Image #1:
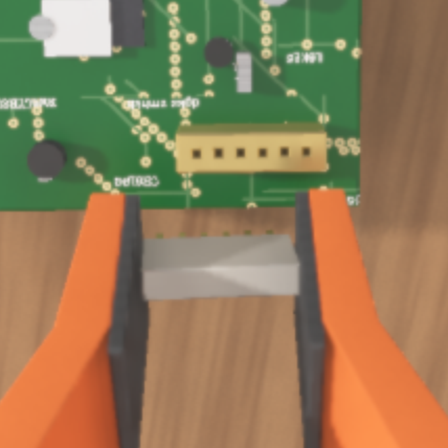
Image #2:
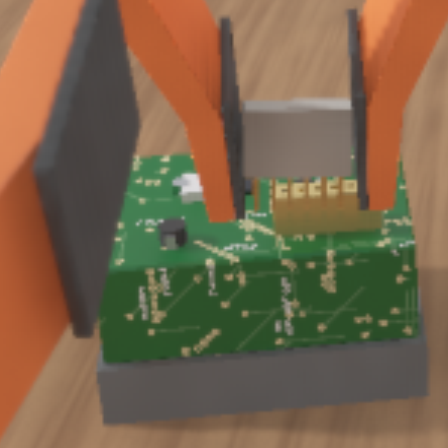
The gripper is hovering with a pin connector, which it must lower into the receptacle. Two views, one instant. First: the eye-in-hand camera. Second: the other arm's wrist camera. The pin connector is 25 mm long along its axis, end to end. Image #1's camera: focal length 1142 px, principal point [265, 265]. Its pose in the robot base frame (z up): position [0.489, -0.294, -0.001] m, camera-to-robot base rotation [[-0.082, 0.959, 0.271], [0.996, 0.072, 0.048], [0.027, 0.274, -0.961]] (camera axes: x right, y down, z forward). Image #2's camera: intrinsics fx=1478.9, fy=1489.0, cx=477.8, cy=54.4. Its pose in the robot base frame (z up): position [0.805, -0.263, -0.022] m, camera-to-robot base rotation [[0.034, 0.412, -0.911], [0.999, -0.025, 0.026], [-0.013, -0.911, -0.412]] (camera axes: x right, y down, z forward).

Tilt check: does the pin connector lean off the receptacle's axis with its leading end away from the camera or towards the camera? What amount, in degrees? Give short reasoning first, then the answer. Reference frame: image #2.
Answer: If it were straight, the pin connector would be seen about 60° from end-on
It's seen about 58° from end-on
Its back end leans 60 - 58 = 2° towards the camera, so its leading end points away from the camera
So: 2° away
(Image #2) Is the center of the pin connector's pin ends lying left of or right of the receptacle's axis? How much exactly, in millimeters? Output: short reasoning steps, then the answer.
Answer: Leading end at [298, 208], receptacle at [326, 187]
Gap along the axis ≈ 2.6 mm
Pushed straight in, it lands at [299, 219]
Its miss has a component of 29.1 px left
Scale that way ≈ 4.69 px/mm
Offset = 29.1 / 4.69 = 6.2 mm
So: 6.2 mm left
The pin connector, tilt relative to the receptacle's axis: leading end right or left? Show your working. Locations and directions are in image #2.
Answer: Leading end at [298, 208]
20 mm back along its center line: [297, 123]
If it were straight, that would be at [292, 122]
The difference has a component of 5.3 px right
At about 4.94 px/mm, that's 5.3 / 4.94 = 1.1 mm
Its back end leans asin(1.1 / 20) = 3° that way, so its leading end points left
So: left
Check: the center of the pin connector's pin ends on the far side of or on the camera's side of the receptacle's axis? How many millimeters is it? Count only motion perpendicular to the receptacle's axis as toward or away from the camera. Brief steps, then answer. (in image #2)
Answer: Leading end at [298, 208], receptacle at [326, 187]
Gap along the axis ≈ 2.6 mm
Pushed straight in, it lands at [299, 219]
Its miss has a component of 29.6 px towards the camera
Scale that way ≈ 2.34 px/mm
Offset = 29.6 / 2.34 = 12.6 mm
So: 12.6 mm to the camera's side
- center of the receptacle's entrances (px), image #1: [251, 152]
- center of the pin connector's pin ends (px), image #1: [214, 234]
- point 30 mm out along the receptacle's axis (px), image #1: [254, 192]
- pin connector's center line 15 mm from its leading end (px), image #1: [218, 262]
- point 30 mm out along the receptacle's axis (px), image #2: [318, 61]
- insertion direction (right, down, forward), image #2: [0.01, 0.91, 0.41]
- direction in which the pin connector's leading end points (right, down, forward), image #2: [-0.04, 0.90, 0.43]
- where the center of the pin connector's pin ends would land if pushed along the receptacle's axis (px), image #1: [215, 230]
